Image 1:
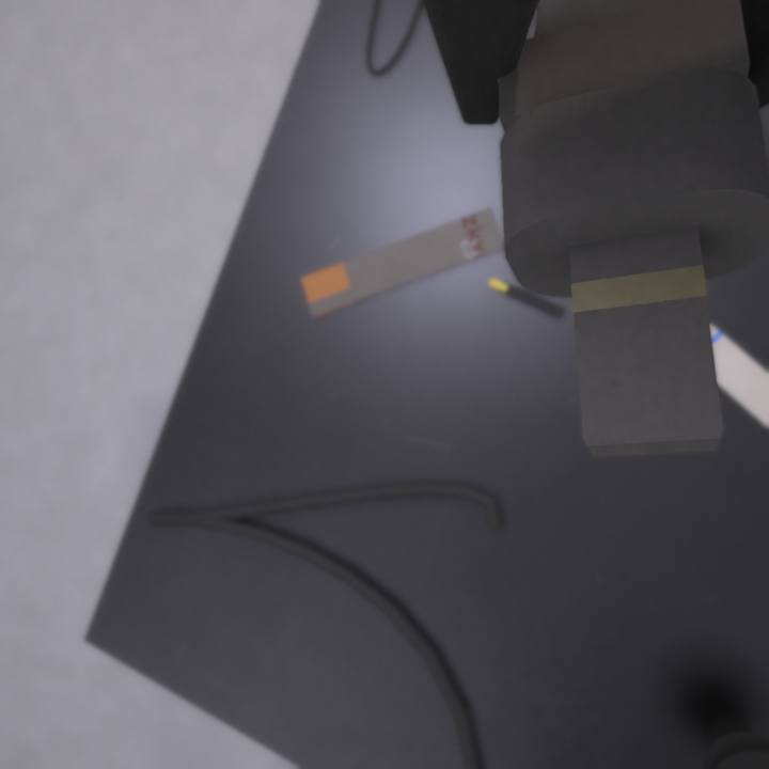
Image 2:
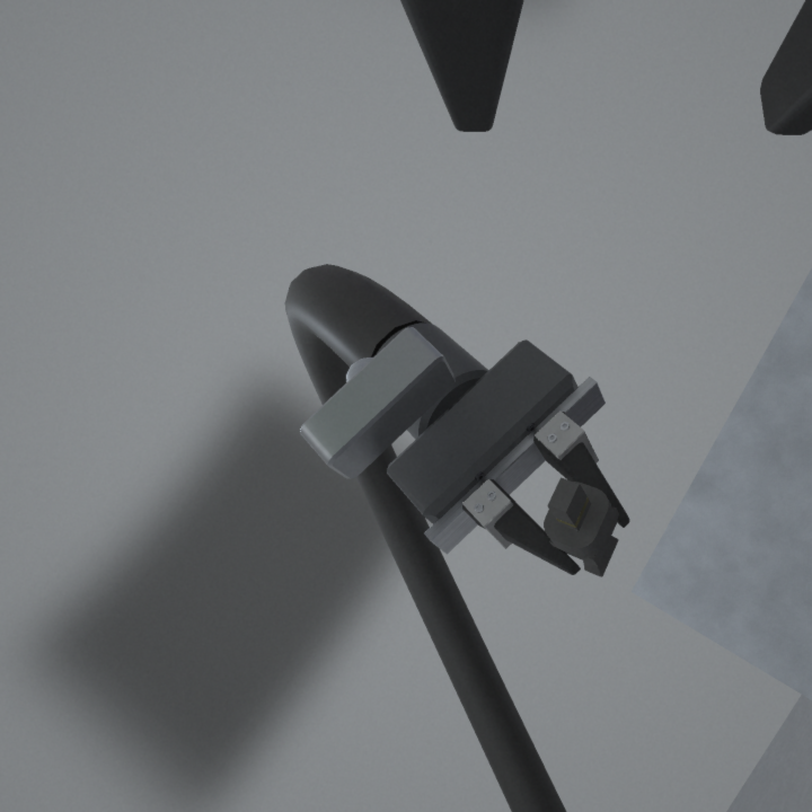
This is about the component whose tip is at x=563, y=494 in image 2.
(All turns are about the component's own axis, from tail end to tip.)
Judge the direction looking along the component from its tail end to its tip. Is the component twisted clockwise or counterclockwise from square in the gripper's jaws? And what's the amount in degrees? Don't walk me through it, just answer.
22 degrees clockwise

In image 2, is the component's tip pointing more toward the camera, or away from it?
toward

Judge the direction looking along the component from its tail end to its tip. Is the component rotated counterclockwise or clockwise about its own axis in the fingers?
clockwise
